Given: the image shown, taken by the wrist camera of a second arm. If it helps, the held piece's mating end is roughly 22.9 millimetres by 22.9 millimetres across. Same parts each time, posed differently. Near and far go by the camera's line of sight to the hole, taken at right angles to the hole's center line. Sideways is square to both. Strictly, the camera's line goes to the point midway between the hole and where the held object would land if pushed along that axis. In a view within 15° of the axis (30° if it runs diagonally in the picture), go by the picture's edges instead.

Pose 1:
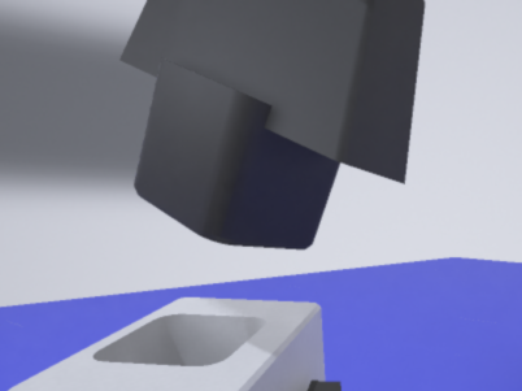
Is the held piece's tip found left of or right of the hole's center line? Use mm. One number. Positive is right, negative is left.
9.0
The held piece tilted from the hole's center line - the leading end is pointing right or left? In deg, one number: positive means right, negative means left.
-20
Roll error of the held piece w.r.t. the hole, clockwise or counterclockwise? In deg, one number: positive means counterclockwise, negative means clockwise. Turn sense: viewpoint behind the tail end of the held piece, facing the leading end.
-26
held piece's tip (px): (227, 221)
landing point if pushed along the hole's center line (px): (241, 337)

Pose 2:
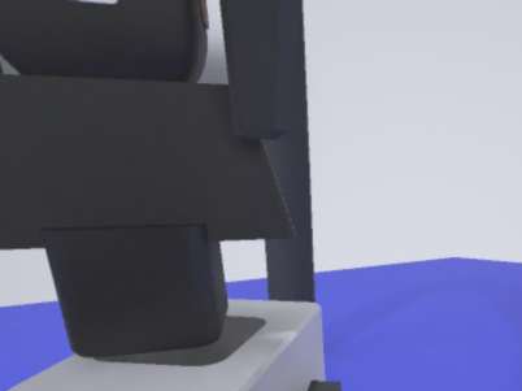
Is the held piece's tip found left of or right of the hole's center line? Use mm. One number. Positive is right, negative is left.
-4.2
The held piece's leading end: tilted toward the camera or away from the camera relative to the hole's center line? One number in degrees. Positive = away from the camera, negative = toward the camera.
0
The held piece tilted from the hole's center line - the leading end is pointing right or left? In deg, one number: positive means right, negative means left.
0
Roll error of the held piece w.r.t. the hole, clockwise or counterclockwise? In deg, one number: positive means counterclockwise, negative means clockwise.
22
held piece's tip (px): (160, 329)
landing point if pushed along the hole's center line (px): (161, 335)

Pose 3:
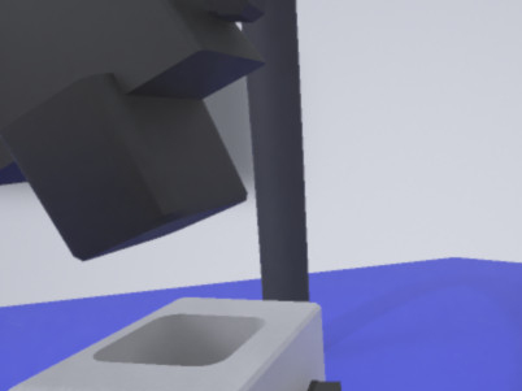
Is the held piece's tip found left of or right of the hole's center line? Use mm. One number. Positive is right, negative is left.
0.0
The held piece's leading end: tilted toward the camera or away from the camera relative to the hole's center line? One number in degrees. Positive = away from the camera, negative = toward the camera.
-12
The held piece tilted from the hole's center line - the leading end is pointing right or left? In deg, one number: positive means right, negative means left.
18
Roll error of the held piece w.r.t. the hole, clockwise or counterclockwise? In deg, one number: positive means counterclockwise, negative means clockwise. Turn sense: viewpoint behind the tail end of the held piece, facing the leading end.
-8
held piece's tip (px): (170, 229)
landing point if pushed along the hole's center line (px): (187, 336)

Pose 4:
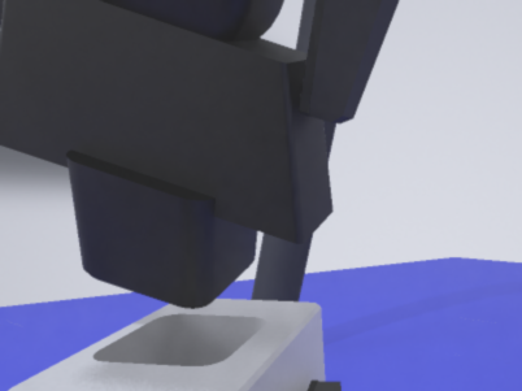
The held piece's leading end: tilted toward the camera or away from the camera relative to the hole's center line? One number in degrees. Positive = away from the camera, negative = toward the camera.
20
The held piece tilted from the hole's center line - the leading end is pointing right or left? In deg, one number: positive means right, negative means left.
-6
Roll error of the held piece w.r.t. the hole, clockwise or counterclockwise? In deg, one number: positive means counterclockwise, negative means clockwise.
-2
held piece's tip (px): (176, 265)
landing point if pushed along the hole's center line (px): (186, 325)

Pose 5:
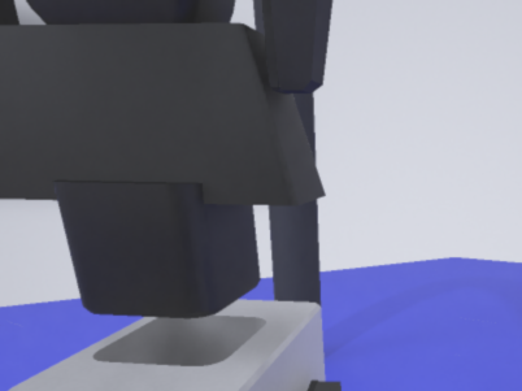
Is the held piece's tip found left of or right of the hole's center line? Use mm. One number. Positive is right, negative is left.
0.0
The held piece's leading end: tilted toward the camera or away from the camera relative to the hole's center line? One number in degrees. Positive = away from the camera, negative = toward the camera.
0
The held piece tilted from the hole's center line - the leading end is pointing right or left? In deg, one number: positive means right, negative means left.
0
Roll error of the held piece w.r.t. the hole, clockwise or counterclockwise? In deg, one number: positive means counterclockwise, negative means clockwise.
0
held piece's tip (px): (181, 296)
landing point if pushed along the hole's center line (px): (187, 336)

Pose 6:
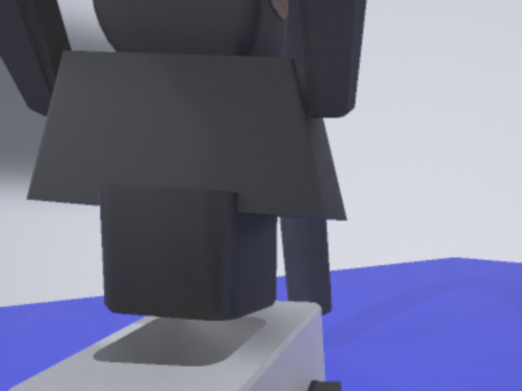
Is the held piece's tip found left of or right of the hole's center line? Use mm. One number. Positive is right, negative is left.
2.6
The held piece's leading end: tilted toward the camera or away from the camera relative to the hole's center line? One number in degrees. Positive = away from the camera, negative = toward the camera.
-8
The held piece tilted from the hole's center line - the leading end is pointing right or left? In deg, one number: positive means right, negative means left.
-7
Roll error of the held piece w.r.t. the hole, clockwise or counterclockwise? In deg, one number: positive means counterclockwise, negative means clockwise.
0
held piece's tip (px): (199, 307)
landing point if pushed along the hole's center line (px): (203, 334)

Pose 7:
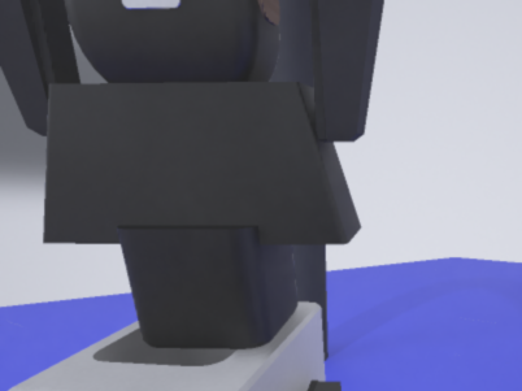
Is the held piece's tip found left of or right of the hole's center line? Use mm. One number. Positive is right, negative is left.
7.2
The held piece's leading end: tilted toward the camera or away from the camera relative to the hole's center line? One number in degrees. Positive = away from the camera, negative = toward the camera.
1
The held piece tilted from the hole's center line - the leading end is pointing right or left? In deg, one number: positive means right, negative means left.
1
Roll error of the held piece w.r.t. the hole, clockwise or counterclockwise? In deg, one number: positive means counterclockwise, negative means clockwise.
3
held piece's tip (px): (228, 324)
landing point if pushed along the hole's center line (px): (228, 330)
